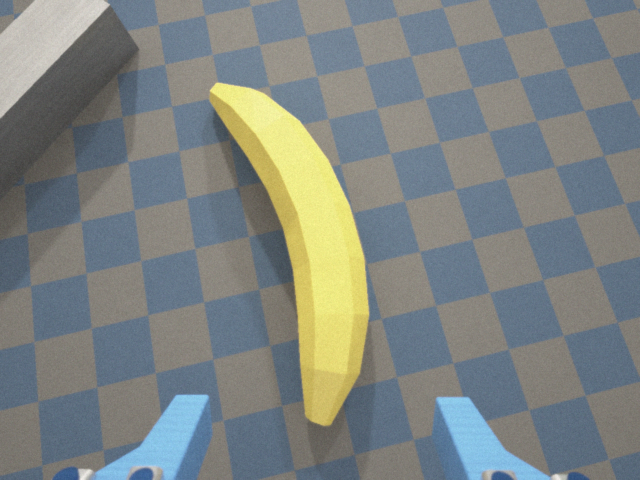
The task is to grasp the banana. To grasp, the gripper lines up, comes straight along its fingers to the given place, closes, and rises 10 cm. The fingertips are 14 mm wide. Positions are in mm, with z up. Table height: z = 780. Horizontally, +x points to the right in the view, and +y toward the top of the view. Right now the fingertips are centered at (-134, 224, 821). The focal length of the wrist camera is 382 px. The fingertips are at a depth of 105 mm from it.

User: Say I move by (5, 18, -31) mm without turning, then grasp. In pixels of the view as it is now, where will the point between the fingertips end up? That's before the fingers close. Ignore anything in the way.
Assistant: (337, 345)

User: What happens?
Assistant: It's held firmly, and lifts cleanly.

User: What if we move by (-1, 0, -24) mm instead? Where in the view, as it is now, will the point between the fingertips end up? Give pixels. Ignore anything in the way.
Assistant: (319, 400)

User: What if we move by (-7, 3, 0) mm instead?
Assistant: (295, 406)
